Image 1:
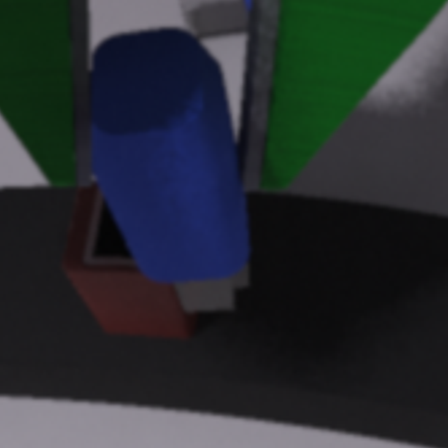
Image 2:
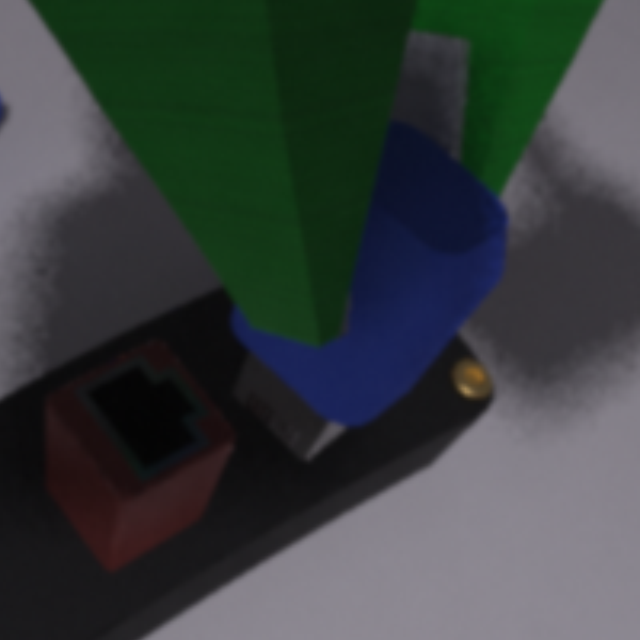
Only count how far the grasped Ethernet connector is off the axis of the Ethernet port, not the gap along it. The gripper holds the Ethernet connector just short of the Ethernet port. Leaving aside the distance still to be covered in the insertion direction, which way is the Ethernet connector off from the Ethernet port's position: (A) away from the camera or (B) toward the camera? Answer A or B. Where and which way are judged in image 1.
B
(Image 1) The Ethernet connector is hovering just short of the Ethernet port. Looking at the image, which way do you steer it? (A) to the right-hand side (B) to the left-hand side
B
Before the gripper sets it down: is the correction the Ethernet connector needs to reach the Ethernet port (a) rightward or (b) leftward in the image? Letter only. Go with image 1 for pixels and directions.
b
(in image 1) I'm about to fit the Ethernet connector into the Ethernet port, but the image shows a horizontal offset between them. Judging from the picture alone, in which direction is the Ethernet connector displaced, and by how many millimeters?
Right, 8.7 mm.
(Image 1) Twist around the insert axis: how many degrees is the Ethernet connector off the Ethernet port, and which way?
10°, counterclockwise
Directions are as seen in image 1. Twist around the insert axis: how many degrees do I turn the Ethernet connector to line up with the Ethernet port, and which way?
10°, clockwise
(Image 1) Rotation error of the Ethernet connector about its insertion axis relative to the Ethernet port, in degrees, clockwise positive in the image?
-10
